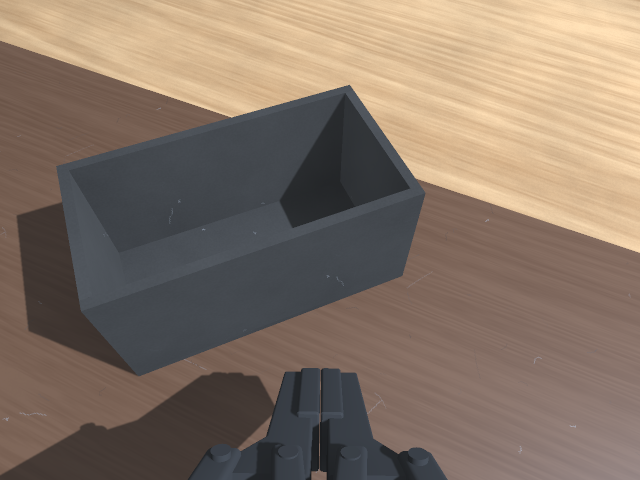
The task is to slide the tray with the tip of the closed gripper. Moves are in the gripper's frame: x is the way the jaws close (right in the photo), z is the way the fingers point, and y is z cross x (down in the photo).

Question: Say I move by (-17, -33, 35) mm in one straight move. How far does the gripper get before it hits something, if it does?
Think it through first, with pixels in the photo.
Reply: Path of the gripper's tip: (320, 393) to (277, 262)
Height above the table: 40 mm to 40 mm
After 37 mm, a finger hits the tray at (256, 273).
Answer: About 37 mm

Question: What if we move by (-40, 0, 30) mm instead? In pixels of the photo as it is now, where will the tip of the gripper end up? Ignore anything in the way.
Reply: (215, 351)

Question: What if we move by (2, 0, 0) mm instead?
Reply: (325, 393)

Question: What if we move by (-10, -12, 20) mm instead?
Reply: (292, 332)
